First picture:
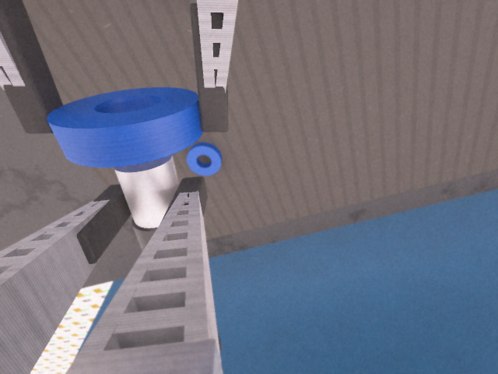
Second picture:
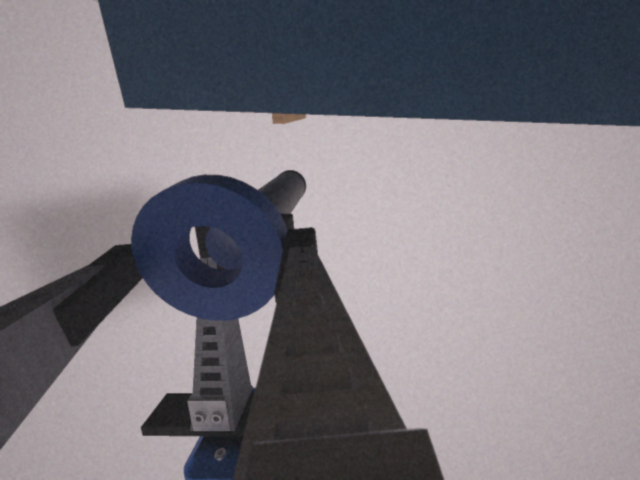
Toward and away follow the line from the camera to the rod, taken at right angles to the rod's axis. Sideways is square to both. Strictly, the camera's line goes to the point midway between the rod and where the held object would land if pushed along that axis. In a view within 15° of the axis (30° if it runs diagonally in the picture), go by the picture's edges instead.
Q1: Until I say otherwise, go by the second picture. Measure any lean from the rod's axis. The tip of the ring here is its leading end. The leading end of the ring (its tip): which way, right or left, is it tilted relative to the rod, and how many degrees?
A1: Left, 2°

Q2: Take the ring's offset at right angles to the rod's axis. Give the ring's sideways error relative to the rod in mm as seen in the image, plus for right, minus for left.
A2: -0.9 mm

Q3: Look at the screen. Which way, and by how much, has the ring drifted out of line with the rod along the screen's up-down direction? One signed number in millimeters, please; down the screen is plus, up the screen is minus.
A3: -4.0 mm

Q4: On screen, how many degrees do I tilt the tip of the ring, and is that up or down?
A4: 4°, down

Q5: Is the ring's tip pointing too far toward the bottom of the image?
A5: No

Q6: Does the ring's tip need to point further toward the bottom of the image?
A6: Yes
